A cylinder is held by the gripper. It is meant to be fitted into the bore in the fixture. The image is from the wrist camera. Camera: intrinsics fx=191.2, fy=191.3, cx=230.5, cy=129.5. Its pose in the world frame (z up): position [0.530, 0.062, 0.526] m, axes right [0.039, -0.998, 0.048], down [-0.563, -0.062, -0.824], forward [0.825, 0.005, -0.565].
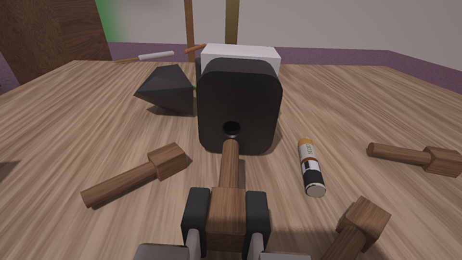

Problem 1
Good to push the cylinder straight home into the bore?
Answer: Yes. It's lined up and straight, so slide it straight in.

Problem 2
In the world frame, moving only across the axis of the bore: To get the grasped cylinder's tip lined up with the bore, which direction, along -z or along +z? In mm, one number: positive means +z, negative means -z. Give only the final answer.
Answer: -0.2

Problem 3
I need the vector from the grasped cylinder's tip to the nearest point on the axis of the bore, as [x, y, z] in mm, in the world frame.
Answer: [0.0, 0.2, -0.2]

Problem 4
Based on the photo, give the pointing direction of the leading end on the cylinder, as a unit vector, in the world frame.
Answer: [1.00, 0.00, 0.00]

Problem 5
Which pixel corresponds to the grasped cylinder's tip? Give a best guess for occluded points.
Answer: (230, 145)

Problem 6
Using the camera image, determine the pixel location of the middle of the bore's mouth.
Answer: (231, 129)

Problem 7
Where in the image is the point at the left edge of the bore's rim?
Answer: (223, 128)

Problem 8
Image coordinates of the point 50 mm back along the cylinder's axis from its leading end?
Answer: (225, 236)

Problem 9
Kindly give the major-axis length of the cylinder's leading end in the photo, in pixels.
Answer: 16 px

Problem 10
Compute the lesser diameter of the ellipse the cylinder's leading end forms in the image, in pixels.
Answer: 12 px

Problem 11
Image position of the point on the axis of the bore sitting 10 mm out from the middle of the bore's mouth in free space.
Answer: (231, 139)

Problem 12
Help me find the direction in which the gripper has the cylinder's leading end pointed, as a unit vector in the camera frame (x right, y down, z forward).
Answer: [0.04, -0.56, 0.83]

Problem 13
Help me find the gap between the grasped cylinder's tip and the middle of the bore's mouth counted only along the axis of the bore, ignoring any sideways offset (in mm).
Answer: 16.3 mm

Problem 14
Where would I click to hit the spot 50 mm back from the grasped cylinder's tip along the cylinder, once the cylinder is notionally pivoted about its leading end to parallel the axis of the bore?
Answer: (225, 236)

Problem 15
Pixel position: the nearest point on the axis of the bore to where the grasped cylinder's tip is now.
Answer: (230, 145)

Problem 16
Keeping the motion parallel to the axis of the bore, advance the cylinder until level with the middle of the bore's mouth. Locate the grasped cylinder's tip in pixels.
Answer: (231, 129)
